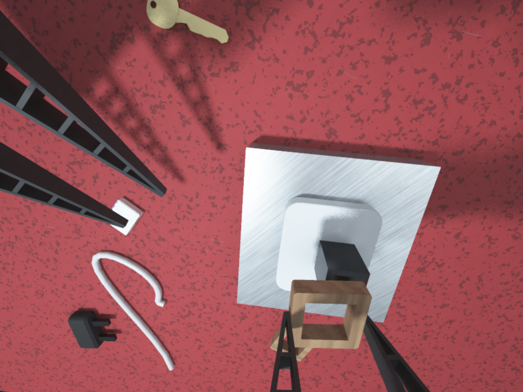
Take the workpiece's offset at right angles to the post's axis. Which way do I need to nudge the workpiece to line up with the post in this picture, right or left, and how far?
Right, 13.6 mm
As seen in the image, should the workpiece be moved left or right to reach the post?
Right
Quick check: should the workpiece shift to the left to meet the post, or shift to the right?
It should shift to the right.
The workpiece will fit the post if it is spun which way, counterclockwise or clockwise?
clockwise
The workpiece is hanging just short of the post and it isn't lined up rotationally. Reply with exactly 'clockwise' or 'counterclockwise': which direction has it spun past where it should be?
counterclockwise
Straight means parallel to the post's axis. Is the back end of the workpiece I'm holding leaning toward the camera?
No.
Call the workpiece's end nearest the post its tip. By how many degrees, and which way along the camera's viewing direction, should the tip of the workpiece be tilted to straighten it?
3° away from the camera
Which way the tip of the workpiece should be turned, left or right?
It should be turned to the right.
